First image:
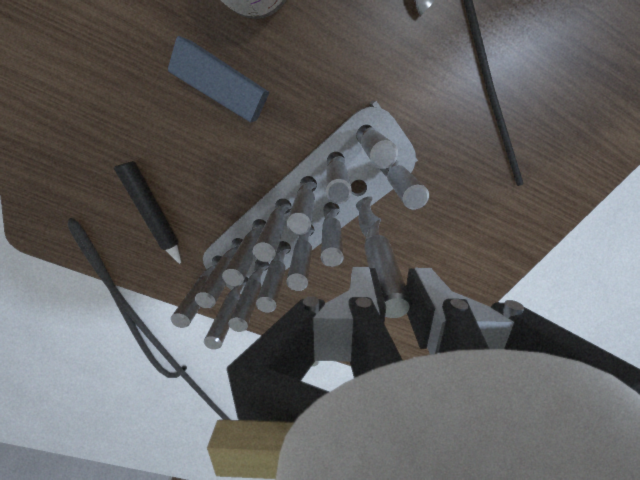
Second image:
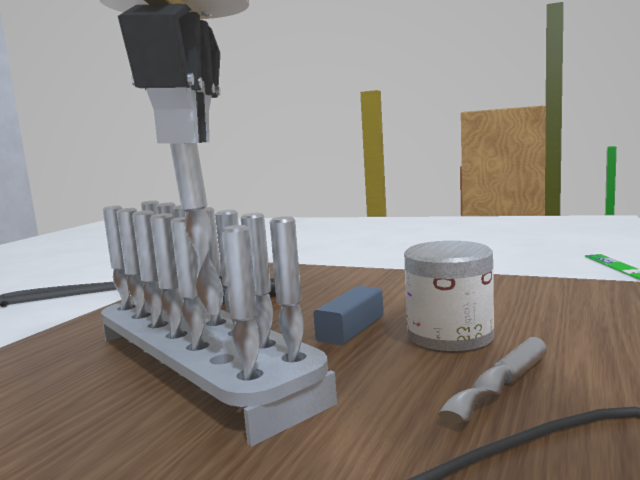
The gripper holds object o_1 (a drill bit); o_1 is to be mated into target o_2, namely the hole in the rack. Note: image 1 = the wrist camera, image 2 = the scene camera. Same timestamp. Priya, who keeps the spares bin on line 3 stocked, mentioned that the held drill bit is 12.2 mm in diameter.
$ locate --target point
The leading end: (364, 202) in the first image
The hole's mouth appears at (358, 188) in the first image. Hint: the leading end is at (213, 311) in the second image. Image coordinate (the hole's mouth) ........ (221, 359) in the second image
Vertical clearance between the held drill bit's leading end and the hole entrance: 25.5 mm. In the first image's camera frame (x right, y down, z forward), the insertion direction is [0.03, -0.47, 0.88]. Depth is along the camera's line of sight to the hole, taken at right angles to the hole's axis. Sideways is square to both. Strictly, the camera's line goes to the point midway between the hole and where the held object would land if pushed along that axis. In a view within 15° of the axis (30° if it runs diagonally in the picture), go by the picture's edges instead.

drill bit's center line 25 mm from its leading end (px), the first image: (369, 219)
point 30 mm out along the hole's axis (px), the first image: (362, 202)
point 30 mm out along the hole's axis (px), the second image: (215, 302)
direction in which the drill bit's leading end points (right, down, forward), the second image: [0.13, 0.97, 0.20]
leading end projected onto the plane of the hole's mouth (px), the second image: (218, 360)
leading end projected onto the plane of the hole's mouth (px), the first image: (360, 189)
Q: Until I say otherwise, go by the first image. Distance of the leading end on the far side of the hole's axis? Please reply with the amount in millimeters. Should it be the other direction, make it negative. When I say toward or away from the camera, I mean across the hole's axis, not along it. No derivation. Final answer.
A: +2
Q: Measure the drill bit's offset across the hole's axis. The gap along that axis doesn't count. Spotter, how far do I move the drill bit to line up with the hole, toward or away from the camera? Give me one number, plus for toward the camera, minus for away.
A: +2 mm
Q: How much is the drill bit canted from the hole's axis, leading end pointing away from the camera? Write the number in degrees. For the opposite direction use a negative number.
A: -3.4
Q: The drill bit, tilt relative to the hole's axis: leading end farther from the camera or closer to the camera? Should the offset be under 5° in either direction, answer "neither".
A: neither
